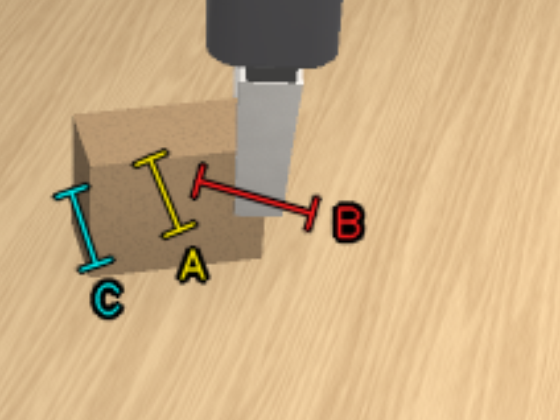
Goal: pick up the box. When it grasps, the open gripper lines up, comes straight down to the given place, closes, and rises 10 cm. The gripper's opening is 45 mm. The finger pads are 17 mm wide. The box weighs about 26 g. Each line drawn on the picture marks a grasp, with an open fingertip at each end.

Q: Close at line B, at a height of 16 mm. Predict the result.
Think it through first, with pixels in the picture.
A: Open fingertips: [198, 181] and [312, 213]
Way in: a finger hits the box at [194, 118].
Answer: A finger hits the box on the way in.
